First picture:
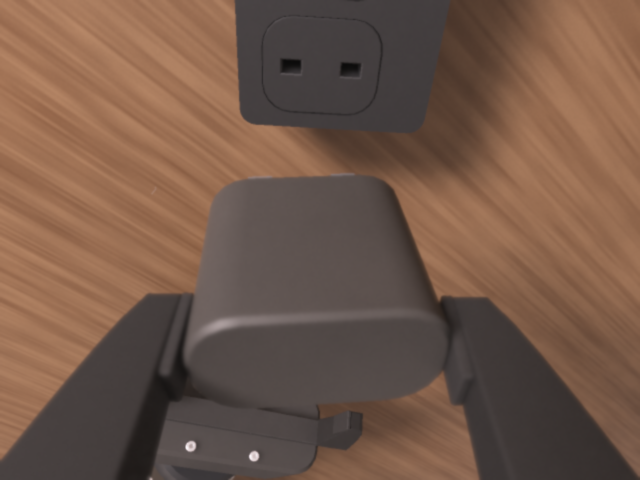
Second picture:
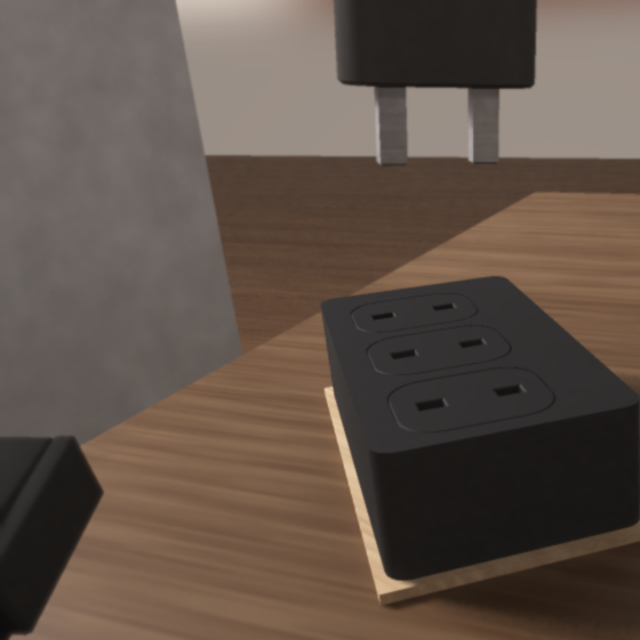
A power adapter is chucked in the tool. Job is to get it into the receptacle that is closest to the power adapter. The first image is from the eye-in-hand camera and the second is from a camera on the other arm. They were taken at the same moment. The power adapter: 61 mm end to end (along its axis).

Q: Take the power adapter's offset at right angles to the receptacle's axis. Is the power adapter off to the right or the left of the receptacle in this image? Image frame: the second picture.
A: The left
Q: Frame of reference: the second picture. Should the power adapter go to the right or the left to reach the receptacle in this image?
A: The right
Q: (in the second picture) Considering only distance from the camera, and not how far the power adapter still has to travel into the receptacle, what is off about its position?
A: It is too close to the camera
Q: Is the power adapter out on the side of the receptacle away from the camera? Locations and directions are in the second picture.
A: No
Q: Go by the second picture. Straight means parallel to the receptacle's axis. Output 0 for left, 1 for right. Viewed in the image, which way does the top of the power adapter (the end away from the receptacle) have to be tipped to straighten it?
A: 0
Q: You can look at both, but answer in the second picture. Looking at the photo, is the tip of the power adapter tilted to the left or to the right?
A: To the left.
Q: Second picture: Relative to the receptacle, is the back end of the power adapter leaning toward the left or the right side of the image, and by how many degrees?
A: Toward the right side, 5 degrees
